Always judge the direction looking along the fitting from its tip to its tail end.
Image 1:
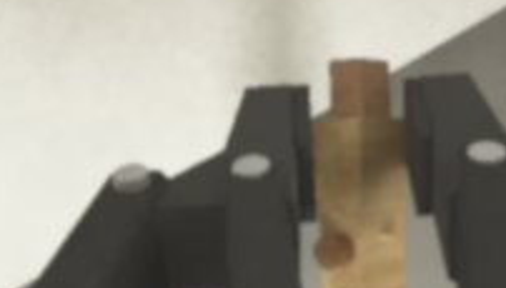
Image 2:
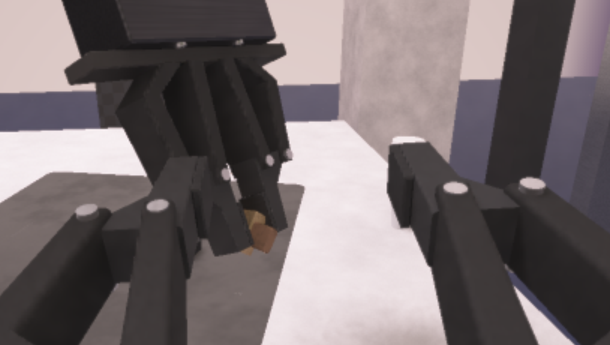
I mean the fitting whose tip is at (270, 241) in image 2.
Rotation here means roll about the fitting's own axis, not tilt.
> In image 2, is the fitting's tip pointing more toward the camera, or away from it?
toward
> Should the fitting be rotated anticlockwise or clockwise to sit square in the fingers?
anticlockwise
